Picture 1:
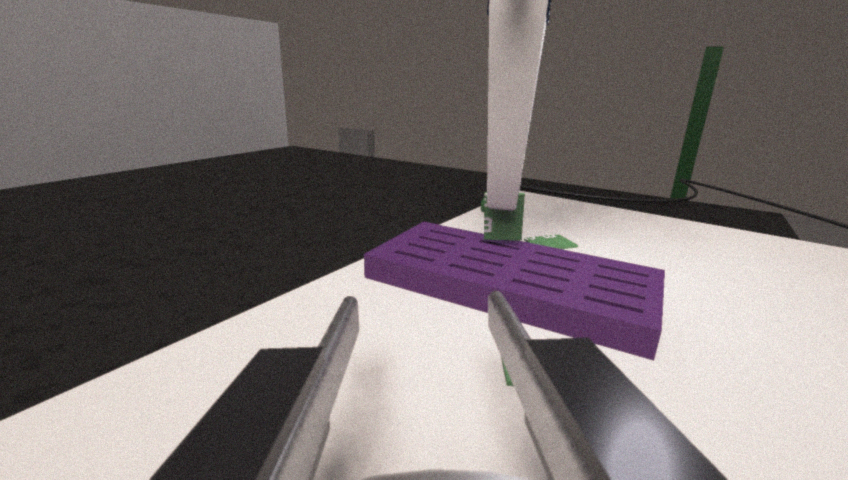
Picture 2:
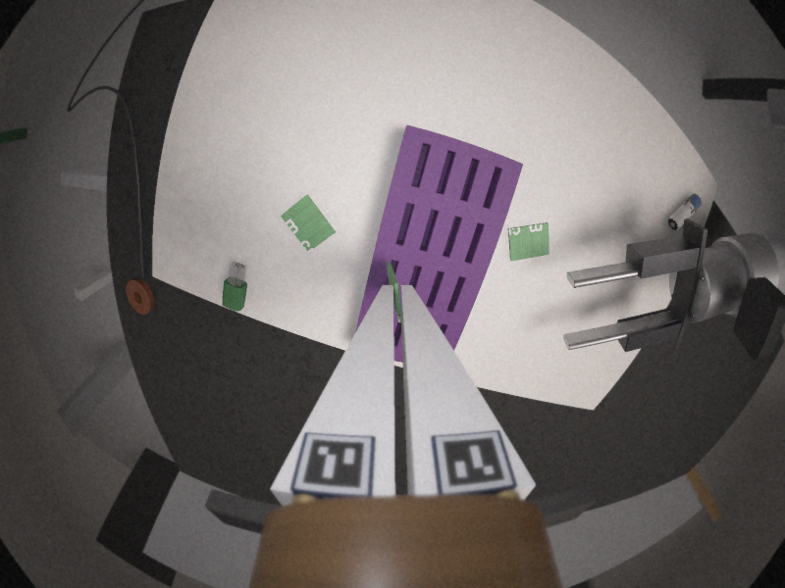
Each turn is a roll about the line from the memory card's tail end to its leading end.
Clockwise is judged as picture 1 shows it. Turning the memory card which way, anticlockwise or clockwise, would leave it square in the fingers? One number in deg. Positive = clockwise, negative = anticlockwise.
6
